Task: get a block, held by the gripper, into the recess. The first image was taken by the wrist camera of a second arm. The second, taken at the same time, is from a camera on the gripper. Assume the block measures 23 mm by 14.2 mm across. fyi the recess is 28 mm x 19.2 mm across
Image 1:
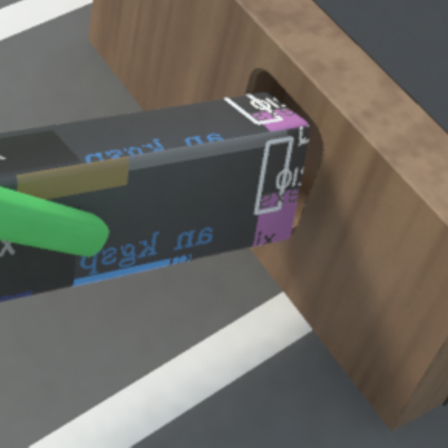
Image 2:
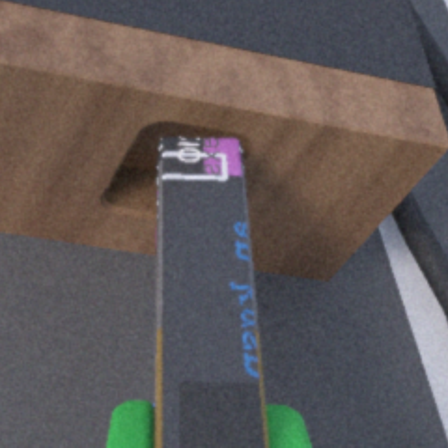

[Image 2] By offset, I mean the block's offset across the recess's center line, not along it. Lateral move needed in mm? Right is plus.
-4.0 mm
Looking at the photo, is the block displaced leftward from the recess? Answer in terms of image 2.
No
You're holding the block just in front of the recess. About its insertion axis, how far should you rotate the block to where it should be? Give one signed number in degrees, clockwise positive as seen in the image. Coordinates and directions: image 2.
+18°
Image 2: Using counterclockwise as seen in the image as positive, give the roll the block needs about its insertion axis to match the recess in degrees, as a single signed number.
-18
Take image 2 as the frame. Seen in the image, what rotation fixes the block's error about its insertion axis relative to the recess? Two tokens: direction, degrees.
clockwise 18
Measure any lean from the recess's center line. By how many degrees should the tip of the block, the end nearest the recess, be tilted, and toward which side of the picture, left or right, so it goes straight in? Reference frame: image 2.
2° to the left
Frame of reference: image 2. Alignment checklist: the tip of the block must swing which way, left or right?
left
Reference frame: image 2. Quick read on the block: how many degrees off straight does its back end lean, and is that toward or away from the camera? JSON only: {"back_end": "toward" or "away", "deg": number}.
{"back_end": "toward", "deg": 10}
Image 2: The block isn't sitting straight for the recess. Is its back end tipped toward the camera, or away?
Toward
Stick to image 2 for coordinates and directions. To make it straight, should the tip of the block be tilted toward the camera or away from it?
The tip should be tilted 10° toward the camera.
